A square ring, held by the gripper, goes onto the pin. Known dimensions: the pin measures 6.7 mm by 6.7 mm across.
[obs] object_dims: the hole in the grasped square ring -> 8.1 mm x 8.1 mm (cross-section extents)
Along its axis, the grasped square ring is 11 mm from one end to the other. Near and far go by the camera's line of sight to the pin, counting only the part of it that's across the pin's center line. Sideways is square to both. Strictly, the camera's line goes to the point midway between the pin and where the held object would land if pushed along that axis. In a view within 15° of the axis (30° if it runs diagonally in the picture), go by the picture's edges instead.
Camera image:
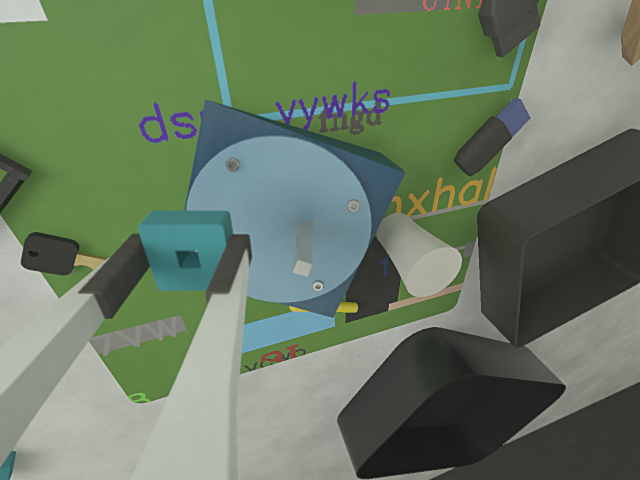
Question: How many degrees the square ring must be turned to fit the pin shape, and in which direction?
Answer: 20° clockwise
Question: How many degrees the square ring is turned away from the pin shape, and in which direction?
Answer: 20° counterclockwise
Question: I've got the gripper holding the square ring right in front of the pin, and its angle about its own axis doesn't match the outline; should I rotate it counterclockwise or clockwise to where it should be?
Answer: Rotate it 20° clockwise.
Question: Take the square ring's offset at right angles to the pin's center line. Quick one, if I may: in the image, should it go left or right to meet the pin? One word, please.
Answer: right
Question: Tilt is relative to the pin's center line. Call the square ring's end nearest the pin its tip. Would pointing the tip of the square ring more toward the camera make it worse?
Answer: Yes
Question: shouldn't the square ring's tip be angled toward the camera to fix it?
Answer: no
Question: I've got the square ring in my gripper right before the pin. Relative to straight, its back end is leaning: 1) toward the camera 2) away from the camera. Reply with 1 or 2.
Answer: 2
